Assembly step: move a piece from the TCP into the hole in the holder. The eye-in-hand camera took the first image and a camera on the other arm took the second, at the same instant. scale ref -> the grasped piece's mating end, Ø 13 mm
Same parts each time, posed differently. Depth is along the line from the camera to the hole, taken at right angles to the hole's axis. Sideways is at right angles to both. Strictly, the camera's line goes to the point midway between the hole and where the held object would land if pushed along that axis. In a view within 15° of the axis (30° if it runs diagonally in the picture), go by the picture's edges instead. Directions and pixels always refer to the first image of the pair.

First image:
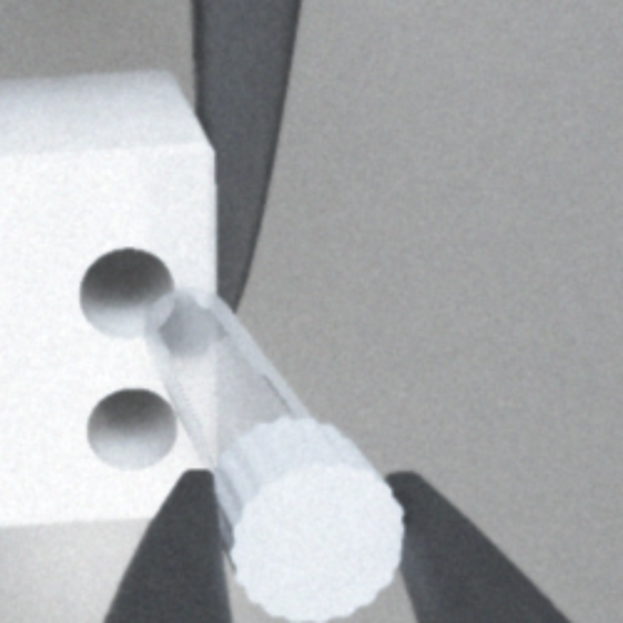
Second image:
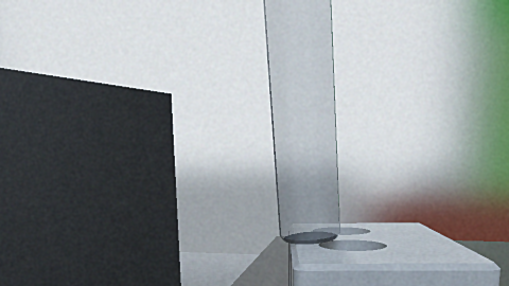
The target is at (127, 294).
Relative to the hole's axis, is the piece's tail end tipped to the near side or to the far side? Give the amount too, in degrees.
near side, 3 deg
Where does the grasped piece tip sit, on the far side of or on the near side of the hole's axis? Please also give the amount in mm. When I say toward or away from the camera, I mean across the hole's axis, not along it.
far side, 7 mm
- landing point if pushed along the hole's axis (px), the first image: (187, 328)

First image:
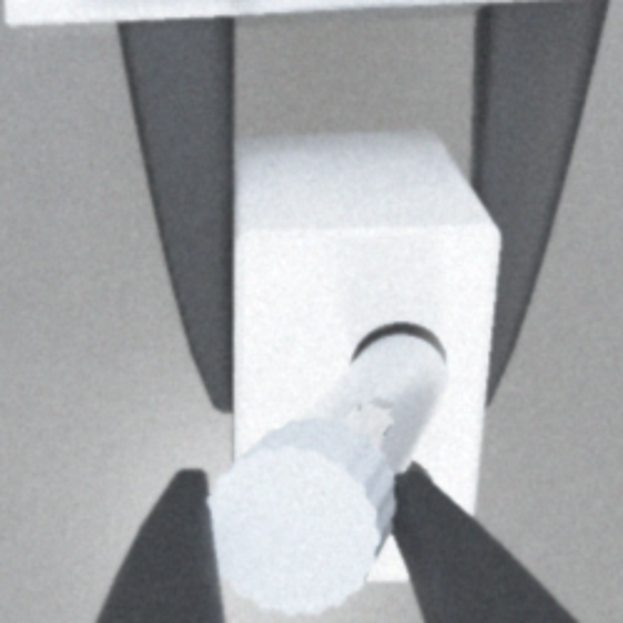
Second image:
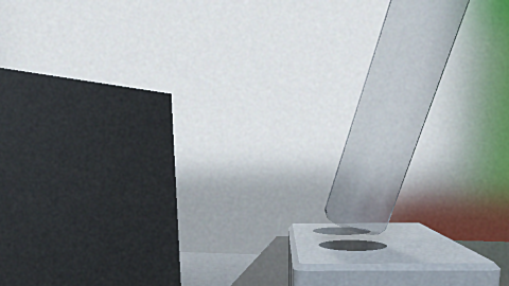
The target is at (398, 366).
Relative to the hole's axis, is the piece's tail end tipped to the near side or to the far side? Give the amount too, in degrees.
near side, 16 deg
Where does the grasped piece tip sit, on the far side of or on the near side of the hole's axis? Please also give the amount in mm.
0 mm
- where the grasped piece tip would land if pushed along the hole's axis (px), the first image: (397, 367)

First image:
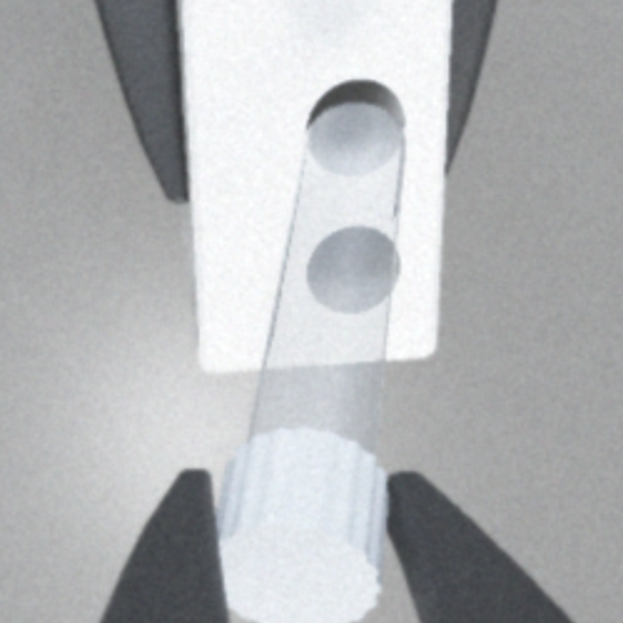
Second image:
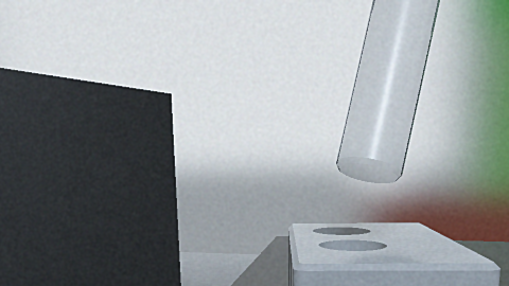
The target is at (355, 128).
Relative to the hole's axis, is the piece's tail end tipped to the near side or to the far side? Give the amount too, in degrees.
far side, 9 deg
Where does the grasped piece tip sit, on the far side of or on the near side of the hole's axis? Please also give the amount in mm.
near side, 3 mm
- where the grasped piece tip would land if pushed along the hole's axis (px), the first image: (338, 113)

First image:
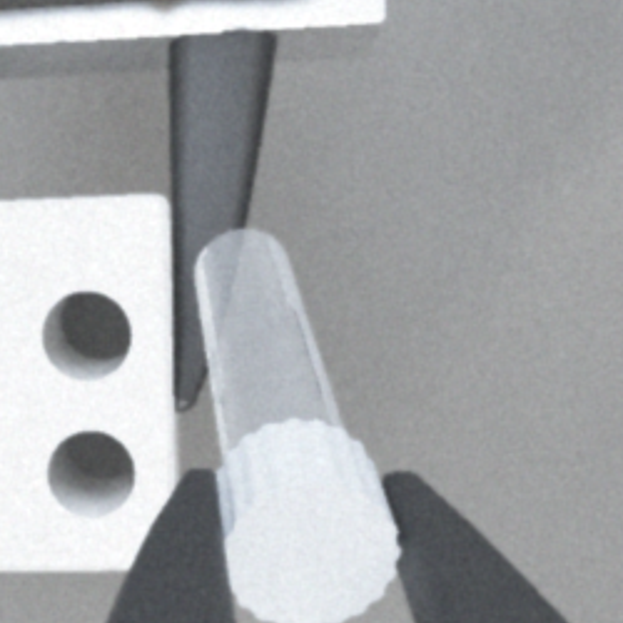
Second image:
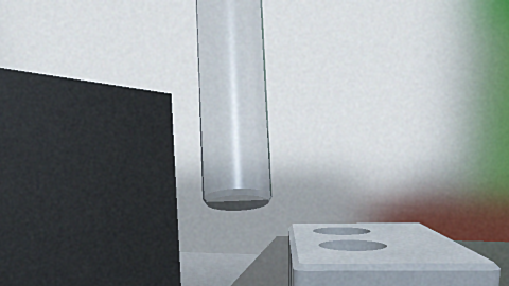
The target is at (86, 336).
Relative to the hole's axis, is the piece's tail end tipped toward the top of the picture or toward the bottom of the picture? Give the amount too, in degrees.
down, 19 deg
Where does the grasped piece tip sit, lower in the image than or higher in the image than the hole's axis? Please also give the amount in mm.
higher, 10 mm
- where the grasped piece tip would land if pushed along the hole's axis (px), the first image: (239, 268)
